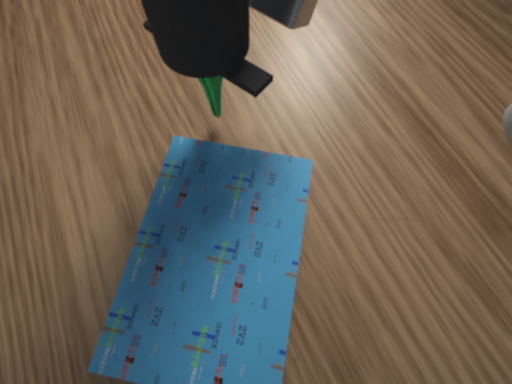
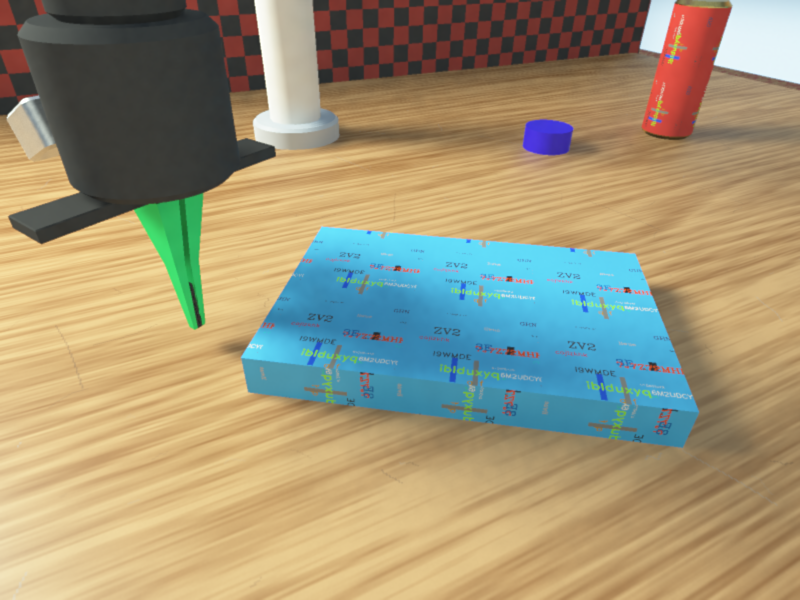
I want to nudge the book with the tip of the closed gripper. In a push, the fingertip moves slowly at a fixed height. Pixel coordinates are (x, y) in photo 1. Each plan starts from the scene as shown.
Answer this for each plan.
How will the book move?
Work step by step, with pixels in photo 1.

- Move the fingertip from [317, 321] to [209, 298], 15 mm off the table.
Center of mass: [217, 253]
Looking along the push, its line passes 37 mm left of the center of mass.
Pushing on the left turns it clockwise.
Answer: It slides, and turns clockwise by about 25° (seen from above).

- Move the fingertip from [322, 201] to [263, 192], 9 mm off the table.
Center of mass: [217, 253]
Looking along the push, its line passes 64 mm right of the center of mass.
Pushing on the right turns it counterclockwise.
Answer: It slides, and turns counterclockwise by about 15° (seen from above).

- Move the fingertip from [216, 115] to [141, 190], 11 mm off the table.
Center of mass: [217, 253]
Looking along the push, its line passes 95 mm right of the center of mass.
Pushing on the right turns it counterclockwise.
Answer: It slides, and turns counterclockwise by about 25° (seen from above).
